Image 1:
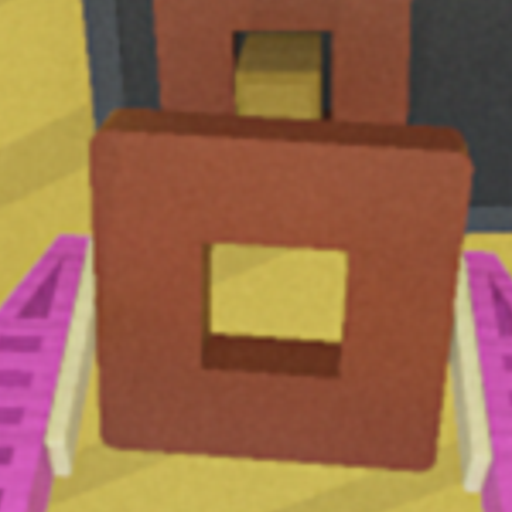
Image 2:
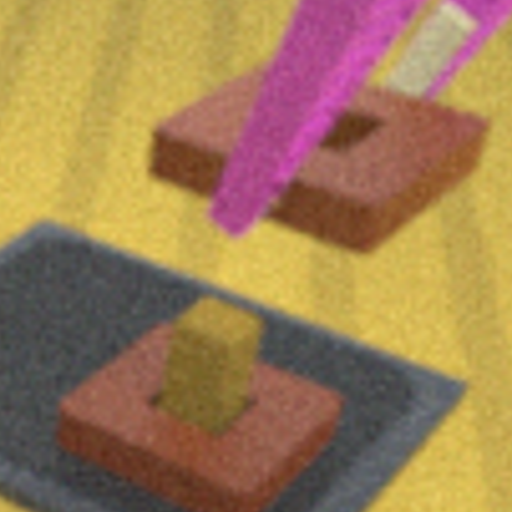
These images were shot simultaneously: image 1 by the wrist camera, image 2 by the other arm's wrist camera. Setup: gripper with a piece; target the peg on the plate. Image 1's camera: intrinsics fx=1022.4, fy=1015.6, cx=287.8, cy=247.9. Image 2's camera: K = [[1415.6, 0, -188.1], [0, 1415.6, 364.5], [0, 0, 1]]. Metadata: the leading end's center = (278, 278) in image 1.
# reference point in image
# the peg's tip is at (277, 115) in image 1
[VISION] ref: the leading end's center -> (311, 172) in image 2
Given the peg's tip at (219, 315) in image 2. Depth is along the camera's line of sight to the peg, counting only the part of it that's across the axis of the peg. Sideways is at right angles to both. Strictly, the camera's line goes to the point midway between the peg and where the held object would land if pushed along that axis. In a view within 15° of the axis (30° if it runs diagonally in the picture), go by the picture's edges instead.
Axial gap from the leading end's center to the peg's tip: 37.5 mm
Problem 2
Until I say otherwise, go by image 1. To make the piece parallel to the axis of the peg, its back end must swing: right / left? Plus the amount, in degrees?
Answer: Right, 2 degrees
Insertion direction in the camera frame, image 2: [-0.01, 0.82, 0.57]
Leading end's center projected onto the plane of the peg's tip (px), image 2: (274, 333)
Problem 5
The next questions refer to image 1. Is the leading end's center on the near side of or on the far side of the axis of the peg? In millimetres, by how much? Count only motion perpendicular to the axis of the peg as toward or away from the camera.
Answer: Far side, 11.6 mm
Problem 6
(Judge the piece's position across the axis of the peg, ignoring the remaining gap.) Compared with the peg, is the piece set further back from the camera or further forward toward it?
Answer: Further back
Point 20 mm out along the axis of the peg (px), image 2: (236, 233)
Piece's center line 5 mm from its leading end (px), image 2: (316, 149)
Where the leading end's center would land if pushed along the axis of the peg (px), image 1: (288, 182)
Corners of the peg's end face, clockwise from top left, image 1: (244, 84), (309, 84), (310, 145), (246, 146)
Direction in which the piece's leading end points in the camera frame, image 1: [0.07, -0.40, 0.91]
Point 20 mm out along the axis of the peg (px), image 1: (271, 155)
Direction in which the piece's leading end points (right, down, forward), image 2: [0.03, 0.82, 0.58]
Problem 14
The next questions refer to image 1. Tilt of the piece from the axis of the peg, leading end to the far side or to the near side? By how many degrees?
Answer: Far side, 1 degree
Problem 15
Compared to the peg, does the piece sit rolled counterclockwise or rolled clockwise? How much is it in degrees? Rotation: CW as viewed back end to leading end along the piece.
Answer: Clockwise, 3 degrees
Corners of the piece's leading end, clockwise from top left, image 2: (142, 176), (267, 100), (481, 168), (365, 259)
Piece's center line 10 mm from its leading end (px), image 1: (272, 310)
